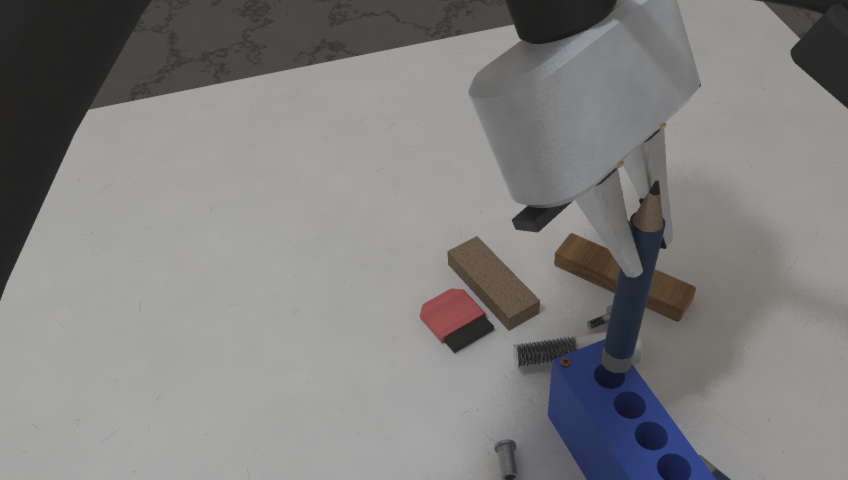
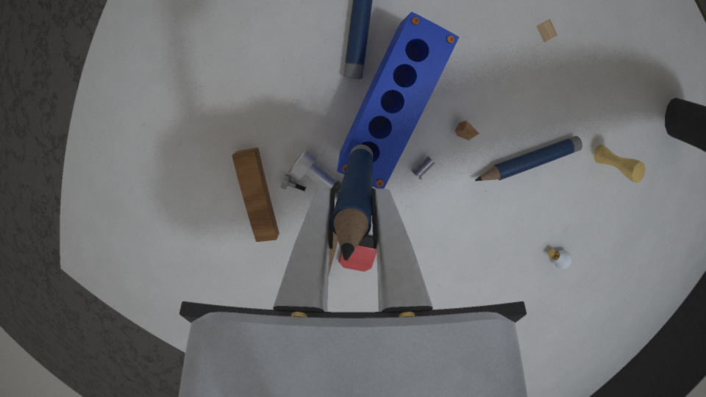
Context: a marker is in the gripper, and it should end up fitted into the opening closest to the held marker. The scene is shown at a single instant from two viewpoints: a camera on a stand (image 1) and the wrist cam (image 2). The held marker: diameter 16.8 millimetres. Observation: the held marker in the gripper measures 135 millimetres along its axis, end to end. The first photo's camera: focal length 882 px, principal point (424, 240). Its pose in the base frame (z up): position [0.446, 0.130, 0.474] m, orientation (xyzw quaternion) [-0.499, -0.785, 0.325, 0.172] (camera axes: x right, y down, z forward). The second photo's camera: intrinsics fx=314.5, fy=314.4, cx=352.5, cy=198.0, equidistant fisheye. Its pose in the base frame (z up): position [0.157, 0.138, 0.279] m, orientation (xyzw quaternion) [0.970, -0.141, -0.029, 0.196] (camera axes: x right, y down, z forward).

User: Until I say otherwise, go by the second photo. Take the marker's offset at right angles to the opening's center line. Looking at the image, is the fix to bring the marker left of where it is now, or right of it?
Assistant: The fix is to bring it right.
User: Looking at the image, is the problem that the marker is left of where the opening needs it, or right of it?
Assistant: It's left of it.
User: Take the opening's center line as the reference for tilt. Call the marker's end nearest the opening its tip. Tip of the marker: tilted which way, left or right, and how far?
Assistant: 3.7° to the right
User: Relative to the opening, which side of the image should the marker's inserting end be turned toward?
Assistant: Left
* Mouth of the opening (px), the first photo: (609, 375)
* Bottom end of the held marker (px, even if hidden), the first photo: (615, 362)
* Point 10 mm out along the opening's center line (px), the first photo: (611, 365)
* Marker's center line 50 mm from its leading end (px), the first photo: (629, 303)
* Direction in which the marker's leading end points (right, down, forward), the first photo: [0.01, 0.72, 0.70]
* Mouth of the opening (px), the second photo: (368, 152)
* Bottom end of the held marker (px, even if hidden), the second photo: (361, 155)
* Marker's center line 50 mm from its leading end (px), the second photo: (358, 177)
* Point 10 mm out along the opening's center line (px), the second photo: (368, 156)
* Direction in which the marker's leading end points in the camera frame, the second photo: [0.06, -0.39, 0.92]
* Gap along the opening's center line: 0.007 m
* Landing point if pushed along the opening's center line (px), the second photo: (361, 152)
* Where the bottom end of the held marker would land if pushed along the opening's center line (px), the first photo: (614, 369)
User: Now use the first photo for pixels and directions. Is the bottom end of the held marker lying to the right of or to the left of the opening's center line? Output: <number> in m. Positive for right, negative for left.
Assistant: 0.002
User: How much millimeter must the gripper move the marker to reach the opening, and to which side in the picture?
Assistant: 2 mm to the left
